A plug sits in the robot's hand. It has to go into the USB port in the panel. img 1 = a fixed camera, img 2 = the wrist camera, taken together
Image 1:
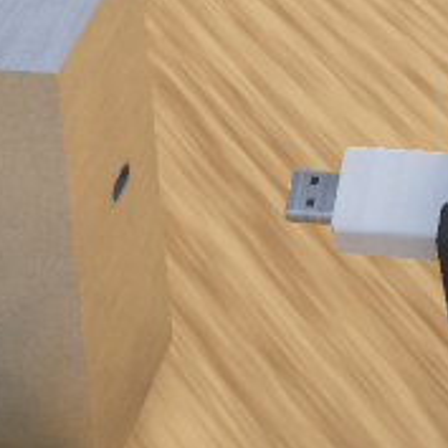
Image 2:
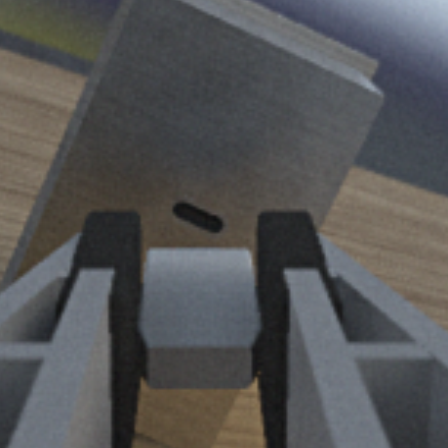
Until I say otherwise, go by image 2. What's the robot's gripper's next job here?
Turn the plug 25 degrees clockwise, as seen from its rear end. Then guide it straight in.
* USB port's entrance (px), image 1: (120, 182)
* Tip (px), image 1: (289, 195)
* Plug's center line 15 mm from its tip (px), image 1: (399, 203)
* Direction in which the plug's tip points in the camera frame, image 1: [-0.94, -0.03, 0.34]
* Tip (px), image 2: (198, 256)
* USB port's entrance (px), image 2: (198, 217)
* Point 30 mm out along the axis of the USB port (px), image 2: (198, 267)
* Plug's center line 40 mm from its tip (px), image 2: (199, 348)
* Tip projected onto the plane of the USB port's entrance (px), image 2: (198, 217)
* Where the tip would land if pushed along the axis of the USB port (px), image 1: (120, 182)
